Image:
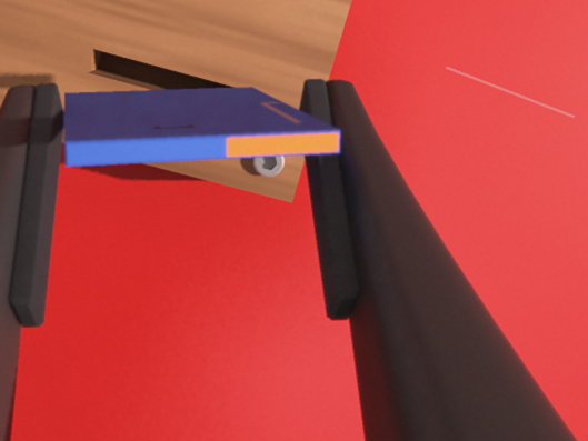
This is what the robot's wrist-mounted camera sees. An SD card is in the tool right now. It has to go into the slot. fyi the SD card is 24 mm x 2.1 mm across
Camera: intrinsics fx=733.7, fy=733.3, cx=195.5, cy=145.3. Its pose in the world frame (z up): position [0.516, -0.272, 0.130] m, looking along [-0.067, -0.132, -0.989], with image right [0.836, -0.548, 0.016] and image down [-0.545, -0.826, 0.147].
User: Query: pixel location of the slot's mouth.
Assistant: (171, 82)
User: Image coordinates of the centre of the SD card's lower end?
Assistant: (160, 97)
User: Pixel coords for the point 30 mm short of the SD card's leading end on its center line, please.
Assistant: (202, 143)
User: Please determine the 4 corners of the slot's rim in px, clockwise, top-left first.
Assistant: (93, 48), (255, 92), (248, 115), (87, 72)
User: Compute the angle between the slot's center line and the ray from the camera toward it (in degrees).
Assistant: 4 degrees
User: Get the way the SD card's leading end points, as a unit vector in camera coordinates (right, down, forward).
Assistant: [-0.17, -0.20, 0.96]
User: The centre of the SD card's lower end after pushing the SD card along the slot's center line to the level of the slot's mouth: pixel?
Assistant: (164, 87)
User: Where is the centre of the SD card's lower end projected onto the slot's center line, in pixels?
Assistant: (169, 92)
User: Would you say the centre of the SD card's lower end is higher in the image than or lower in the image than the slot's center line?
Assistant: Lower
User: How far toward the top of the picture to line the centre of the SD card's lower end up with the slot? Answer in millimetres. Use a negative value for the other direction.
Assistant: 1
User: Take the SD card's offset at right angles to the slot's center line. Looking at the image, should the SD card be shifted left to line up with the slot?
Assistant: No
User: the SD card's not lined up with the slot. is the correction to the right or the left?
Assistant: to the right
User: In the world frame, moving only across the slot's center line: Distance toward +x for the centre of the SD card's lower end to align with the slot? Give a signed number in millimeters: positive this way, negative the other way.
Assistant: 1
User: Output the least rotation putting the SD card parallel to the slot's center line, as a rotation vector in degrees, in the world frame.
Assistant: [-8, -6, 0]
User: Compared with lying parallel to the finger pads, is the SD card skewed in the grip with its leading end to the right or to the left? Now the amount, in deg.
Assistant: Left, 9 degrees
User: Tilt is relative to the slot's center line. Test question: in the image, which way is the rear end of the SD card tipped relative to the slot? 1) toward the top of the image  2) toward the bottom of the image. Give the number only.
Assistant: 2
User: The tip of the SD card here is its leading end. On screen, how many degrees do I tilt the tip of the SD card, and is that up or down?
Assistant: 3°, down
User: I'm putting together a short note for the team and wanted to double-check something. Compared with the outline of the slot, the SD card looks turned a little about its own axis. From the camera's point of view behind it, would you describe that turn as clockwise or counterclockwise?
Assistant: Counterclockwise
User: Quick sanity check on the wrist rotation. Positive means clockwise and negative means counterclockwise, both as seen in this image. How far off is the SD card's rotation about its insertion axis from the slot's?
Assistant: -16°
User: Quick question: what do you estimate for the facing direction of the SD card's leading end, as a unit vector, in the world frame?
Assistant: [-0.10, 0.13, -0.99]
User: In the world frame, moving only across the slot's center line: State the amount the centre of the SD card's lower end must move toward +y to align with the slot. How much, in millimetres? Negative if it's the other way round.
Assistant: 0
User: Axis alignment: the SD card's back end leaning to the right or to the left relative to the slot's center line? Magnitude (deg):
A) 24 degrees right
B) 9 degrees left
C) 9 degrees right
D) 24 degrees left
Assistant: C
